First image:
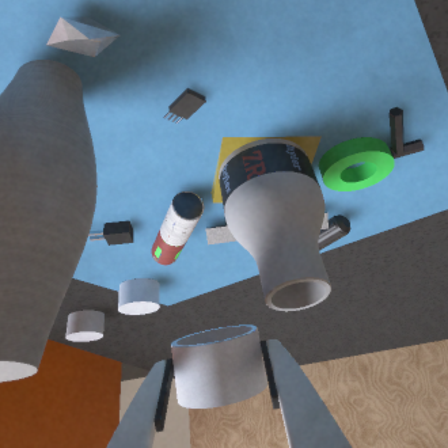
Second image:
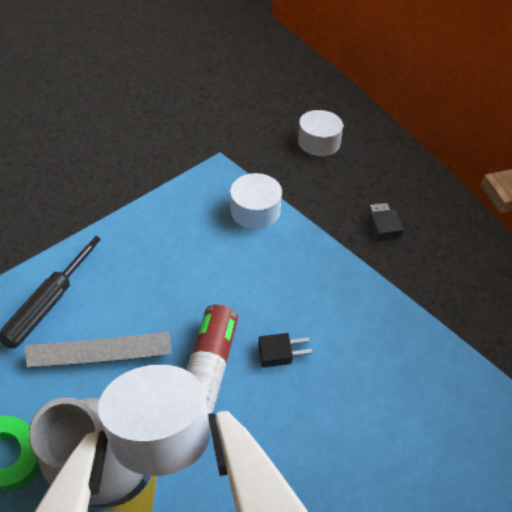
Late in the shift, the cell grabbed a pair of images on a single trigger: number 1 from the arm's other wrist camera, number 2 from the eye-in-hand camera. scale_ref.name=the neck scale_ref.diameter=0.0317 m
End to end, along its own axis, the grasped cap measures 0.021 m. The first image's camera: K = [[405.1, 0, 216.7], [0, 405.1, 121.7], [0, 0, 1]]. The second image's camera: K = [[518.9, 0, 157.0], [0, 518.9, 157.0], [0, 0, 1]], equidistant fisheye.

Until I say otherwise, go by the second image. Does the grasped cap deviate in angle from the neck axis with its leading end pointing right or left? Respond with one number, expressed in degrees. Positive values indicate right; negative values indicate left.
3.7
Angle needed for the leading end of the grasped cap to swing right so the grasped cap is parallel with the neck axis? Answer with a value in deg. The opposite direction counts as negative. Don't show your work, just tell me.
-3.7
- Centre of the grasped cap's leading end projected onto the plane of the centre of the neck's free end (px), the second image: [164, 442]
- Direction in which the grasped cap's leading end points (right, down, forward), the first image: [-0.17, -0.93, 0.33]
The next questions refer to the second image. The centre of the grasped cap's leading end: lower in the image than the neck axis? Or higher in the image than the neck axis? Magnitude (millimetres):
4 mm lower
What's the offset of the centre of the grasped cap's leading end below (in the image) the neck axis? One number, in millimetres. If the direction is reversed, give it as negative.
4
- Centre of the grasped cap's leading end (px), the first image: [214, 335]
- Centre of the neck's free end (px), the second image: [64, 433]
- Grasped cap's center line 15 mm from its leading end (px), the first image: [220, 375]
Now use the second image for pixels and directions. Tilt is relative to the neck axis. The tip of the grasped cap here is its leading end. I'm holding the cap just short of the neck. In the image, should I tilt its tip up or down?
Up
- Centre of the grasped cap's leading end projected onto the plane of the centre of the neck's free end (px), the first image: [211, 302]
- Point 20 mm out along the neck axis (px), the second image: [49, 423]
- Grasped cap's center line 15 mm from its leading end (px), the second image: [153, 411]
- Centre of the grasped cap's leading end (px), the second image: [160, 436]
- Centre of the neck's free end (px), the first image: [298, 296]
